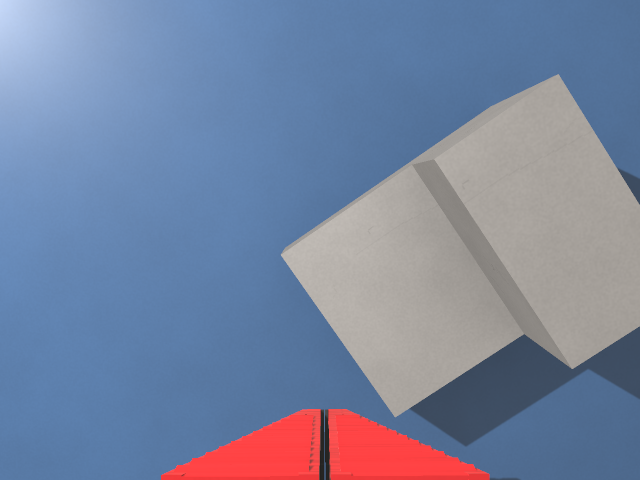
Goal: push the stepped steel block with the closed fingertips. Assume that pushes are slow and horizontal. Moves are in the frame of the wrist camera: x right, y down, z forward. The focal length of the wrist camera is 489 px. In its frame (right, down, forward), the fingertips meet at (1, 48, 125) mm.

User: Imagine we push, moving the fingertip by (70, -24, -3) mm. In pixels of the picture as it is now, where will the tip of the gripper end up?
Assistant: (603, 337)

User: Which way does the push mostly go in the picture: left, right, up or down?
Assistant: right

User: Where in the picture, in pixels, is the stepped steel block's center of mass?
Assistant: (479, 245)

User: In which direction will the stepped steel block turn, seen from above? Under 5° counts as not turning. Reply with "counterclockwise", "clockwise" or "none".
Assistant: counterclockwise
